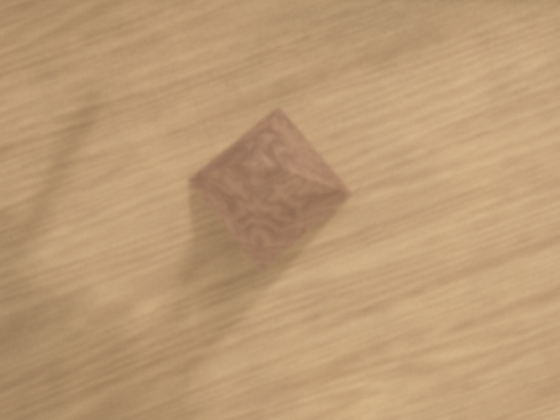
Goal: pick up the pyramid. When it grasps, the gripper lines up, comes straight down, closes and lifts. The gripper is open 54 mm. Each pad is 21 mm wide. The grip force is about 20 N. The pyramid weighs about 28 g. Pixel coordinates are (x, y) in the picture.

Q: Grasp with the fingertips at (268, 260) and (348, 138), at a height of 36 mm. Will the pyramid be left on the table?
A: Yes.
